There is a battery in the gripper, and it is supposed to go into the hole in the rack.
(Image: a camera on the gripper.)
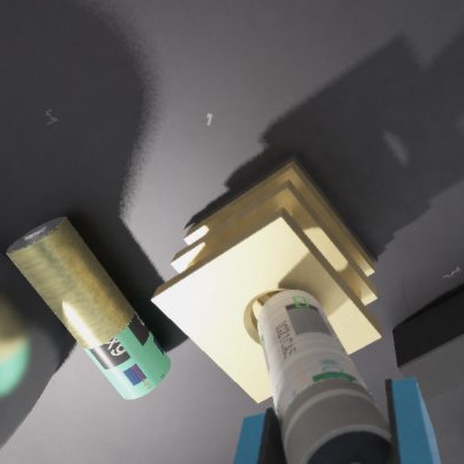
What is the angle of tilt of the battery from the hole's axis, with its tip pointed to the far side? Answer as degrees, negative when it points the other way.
18

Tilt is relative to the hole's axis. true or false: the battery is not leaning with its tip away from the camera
false

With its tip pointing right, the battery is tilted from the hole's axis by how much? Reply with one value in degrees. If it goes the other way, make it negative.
-11

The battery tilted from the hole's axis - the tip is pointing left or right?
left

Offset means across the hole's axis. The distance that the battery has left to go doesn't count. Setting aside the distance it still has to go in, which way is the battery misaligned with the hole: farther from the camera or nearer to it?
Nearer

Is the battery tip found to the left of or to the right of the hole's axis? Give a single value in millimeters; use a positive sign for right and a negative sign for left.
2

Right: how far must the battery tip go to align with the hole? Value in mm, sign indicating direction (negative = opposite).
-2
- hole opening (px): x=282, y=321
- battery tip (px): x=290, y=320
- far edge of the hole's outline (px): x=278, y=346
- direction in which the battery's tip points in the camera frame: [-0.24, -0.14, 0.96]
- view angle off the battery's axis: 24°
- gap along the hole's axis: 4 mm
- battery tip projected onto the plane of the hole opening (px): x=292, y=311
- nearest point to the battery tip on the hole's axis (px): x=280, y=331
